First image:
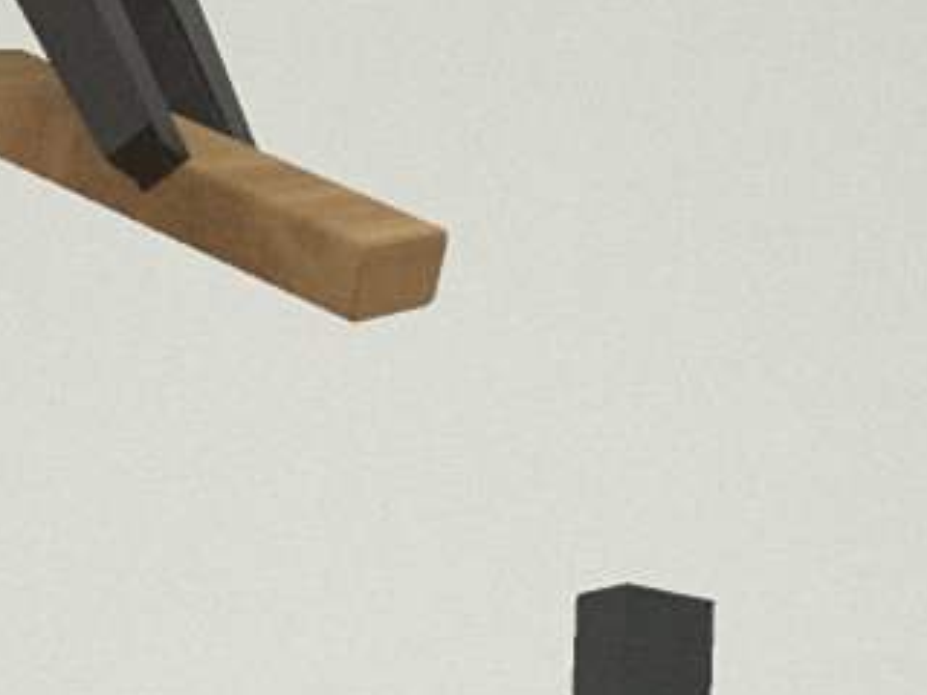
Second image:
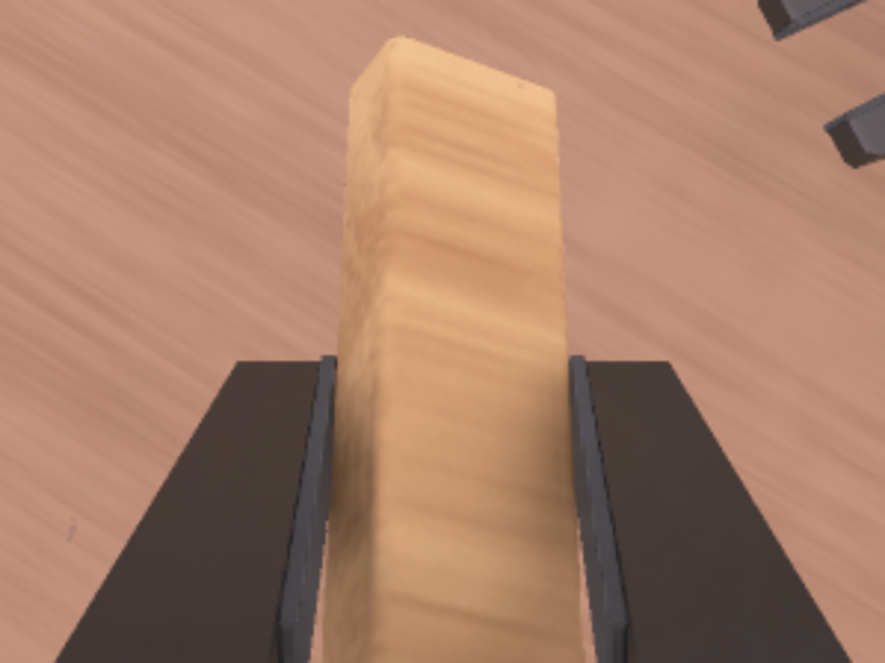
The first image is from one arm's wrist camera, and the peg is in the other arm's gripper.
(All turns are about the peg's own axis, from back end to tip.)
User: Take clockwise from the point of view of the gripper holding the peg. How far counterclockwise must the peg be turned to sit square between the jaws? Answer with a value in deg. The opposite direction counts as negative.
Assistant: 29

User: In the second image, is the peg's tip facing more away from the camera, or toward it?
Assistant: Away
